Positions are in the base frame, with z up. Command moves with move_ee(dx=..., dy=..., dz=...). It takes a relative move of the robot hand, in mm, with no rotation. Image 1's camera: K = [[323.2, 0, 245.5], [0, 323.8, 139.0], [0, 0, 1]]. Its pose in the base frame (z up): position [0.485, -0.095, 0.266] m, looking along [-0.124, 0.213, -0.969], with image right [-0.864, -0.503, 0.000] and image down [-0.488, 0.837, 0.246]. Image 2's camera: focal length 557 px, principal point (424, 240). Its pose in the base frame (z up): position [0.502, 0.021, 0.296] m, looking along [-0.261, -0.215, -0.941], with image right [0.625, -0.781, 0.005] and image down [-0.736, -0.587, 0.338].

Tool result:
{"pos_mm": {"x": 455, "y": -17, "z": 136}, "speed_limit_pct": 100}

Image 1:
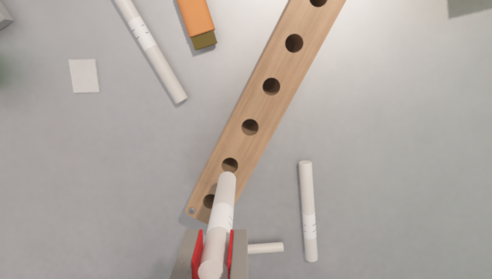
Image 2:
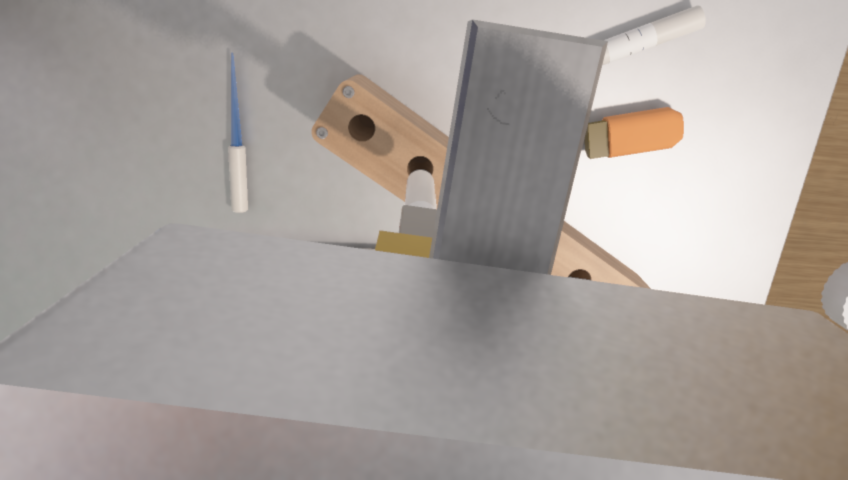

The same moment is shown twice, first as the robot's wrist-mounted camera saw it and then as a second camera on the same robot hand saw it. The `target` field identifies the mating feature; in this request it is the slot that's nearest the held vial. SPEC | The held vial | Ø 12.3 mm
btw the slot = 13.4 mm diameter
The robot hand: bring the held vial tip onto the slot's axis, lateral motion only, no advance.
move_ee(dx=0, dy=0, dz=0)
